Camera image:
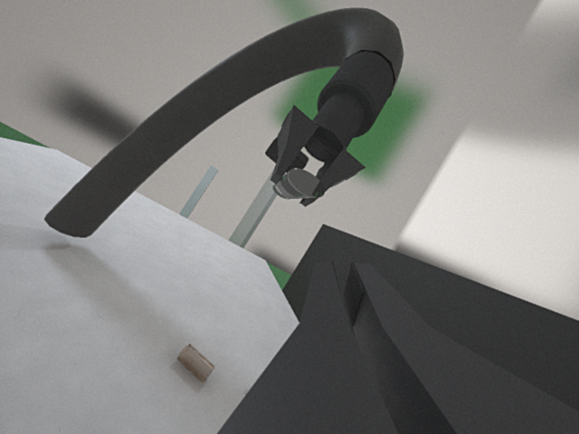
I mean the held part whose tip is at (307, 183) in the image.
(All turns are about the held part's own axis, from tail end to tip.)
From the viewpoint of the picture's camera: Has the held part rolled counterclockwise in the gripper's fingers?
yes
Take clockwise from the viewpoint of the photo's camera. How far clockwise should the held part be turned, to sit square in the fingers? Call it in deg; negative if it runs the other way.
4
